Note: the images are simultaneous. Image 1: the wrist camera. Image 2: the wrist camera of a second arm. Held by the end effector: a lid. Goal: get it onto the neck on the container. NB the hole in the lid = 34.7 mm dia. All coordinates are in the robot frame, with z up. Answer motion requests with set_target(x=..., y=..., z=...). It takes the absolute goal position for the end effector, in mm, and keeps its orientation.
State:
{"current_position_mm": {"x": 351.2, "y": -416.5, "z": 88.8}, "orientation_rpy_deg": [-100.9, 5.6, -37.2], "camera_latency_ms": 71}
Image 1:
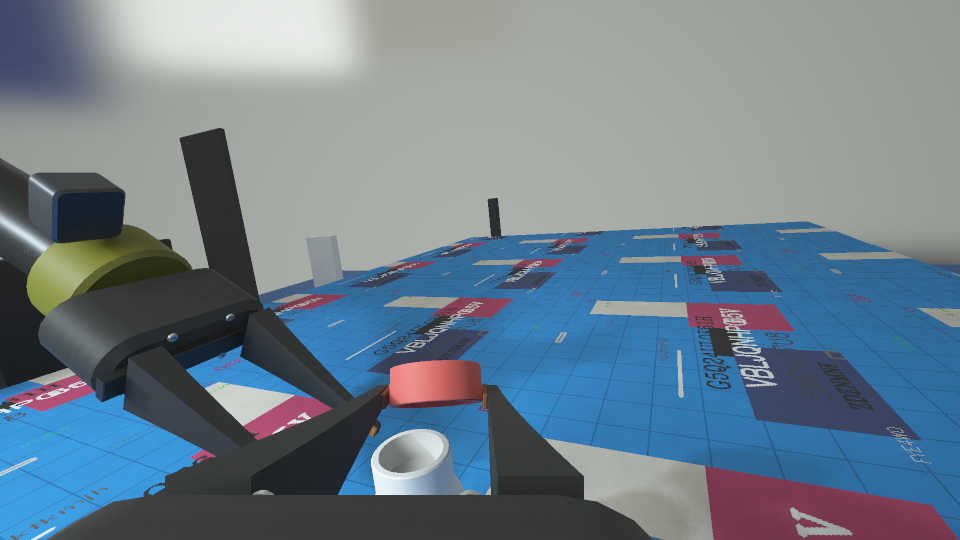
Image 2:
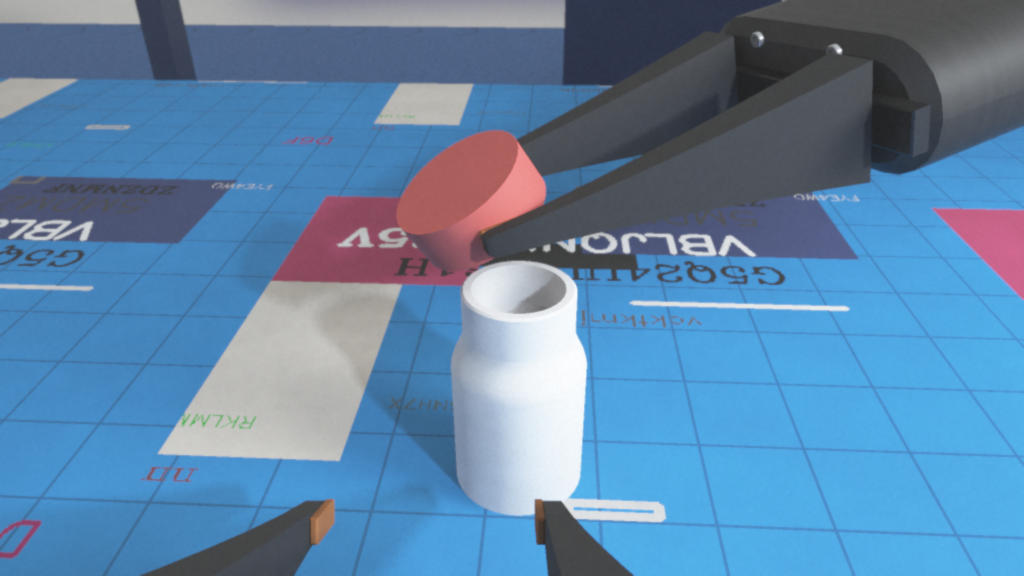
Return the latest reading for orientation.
[-100.9, 5.6, -37.2]
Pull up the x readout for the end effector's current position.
351.2 mm
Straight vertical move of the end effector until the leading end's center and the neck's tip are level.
set_target(x=351.2, y=-416.5, z=71.6)
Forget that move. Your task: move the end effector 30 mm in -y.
set_target(x=351.2, y=-446.5, z=88.8)
